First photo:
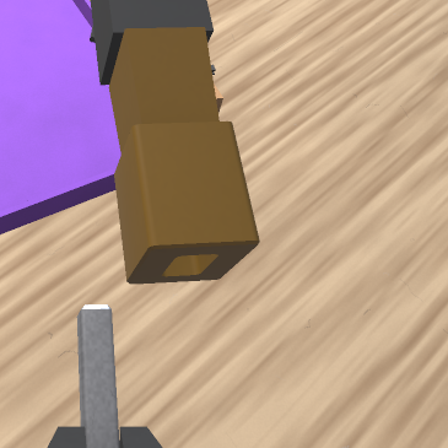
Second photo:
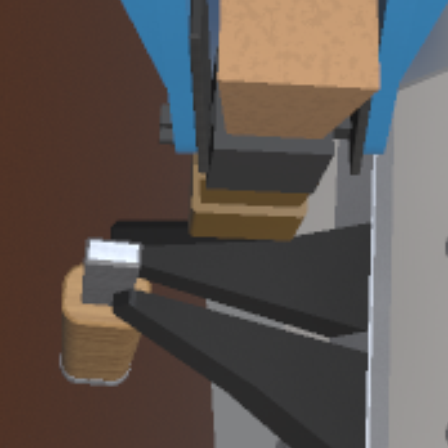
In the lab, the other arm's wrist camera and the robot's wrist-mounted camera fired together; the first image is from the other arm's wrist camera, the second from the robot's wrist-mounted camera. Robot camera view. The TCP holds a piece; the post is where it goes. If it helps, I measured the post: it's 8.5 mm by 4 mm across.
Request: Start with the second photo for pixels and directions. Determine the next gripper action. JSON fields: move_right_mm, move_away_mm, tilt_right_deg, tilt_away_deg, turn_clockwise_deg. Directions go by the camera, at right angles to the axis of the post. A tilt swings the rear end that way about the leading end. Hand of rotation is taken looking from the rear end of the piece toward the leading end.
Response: {"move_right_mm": -16.0, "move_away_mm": -13.5, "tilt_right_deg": 3, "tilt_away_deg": 3, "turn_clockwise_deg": 2}
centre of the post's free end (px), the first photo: (93, 308)
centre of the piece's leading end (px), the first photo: (188, 265)
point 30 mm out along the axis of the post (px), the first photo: (84, 99)
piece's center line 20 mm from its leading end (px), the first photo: (161, 103)
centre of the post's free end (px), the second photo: (113, 251)
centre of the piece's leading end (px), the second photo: (241, 202)
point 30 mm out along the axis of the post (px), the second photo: (124, 185)
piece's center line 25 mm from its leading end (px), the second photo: (259, 148)
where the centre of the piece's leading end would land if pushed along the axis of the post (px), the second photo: (239, 206)
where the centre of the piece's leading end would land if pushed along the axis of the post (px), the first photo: (191, 284)
